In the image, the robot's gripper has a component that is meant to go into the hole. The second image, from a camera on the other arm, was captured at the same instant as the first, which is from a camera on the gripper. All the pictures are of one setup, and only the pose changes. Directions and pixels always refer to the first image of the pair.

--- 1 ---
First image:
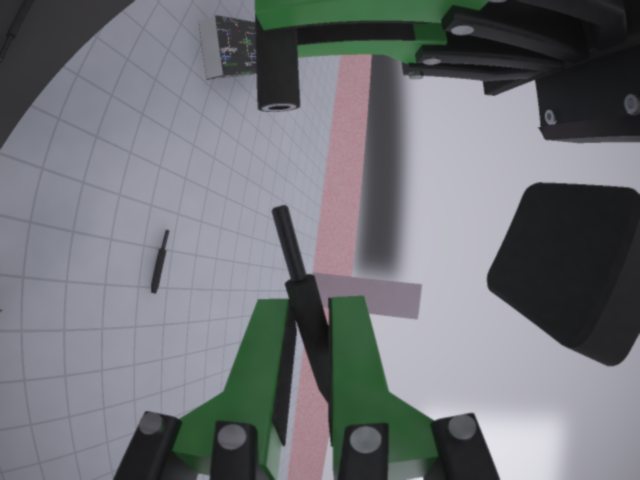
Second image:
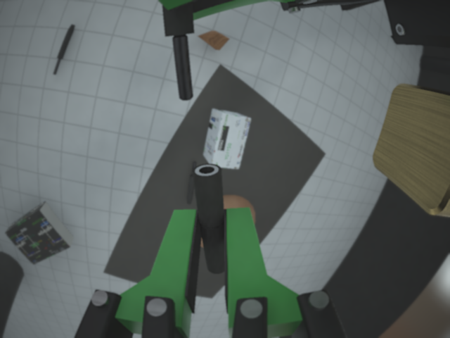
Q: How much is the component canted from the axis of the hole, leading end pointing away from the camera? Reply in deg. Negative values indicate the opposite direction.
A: 2
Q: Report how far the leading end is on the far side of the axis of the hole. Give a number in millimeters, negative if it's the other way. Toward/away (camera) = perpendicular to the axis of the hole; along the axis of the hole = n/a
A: 4.4
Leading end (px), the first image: (279, 206)
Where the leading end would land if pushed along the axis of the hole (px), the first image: (273, 112)
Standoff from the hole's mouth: 21.3 mm

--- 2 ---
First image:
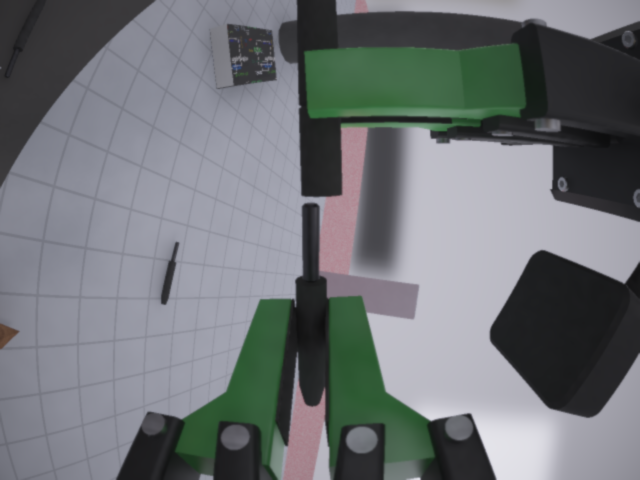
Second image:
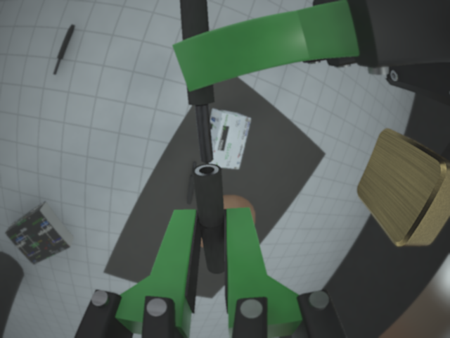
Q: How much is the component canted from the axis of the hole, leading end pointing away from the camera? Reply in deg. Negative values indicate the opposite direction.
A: -1
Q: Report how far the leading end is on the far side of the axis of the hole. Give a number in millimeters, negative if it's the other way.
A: 0.0
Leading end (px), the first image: (310, 203)
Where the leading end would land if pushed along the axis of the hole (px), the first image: (310, 195)
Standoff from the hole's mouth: 1.8 mm

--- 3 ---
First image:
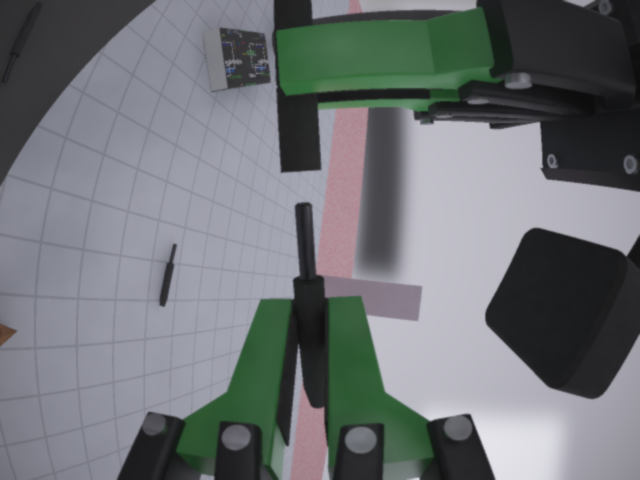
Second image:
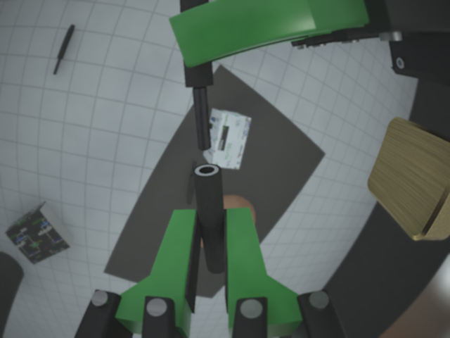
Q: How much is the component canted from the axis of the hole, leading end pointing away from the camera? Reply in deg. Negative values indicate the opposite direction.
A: 0
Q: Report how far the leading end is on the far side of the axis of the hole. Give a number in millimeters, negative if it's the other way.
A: 0.0
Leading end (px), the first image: (303, 202)
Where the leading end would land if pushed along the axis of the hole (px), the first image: (301, 171)
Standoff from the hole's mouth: 6.9 mm
